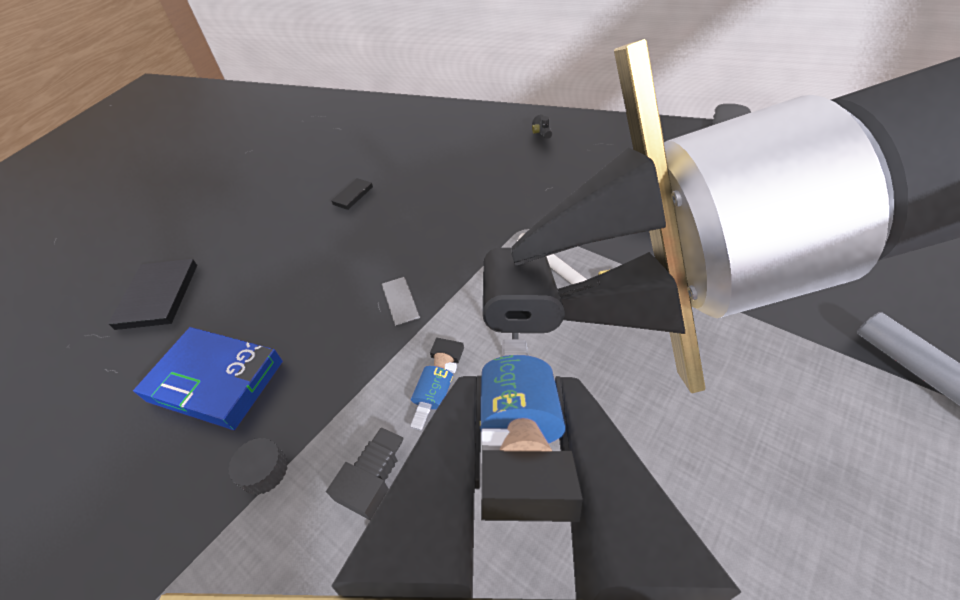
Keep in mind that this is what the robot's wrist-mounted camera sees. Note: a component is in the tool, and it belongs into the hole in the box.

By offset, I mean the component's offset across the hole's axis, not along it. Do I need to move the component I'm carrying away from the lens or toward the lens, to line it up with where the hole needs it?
I need to move it toward the lens.
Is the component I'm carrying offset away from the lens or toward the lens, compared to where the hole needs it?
It's offset away from the lens.
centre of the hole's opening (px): [518, 315]
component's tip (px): [514, 342]
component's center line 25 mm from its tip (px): [519, 394]
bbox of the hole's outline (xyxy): [505, 311, 530, 319]
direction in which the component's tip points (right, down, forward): [0.01, -0.43, 0.90]
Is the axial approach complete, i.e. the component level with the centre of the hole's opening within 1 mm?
no
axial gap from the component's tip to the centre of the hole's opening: 12.3 mm
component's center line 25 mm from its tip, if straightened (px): [519, 394]
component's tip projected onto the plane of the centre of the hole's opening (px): [512, 322]
